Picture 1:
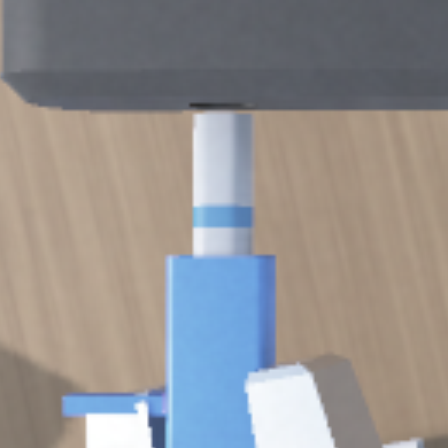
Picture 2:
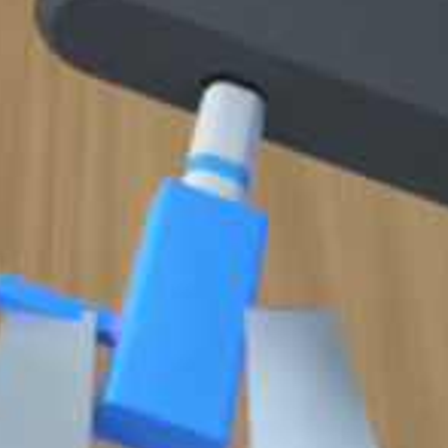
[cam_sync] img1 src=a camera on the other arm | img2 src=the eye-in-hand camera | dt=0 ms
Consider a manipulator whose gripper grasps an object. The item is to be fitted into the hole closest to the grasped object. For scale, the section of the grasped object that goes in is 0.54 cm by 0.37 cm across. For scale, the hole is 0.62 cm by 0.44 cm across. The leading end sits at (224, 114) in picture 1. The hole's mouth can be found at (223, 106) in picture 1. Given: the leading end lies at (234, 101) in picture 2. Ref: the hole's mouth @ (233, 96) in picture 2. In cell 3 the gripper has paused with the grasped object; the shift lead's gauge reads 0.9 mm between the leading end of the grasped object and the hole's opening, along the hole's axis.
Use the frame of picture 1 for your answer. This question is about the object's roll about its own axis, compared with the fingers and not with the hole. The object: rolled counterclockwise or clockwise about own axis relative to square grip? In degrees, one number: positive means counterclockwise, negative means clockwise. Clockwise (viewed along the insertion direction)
-18
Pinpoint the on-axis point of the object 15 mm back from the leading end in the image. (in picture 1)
(222, 276)
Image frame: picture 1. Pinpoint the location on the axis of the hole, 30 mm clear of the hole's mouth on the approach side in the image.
(221, 429)
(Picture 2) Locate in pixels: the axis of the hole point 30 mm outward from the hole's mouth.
(167, 383)
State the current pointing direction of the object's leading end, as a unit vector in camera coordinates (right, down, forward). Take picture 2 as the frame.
[0.19, -0.62, 0.76]
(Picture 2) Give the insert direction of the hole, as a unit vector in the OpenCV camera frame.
[0.19, -0.62, 0.76]
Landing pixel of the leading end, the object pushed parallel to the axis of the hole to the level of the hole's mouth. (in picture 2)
(236, 94)
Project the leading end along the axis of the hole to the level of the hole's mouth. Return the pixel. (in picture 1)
(224, 105)
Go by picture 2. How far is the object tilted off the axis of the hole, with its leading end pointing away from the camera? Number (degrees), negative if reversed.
0
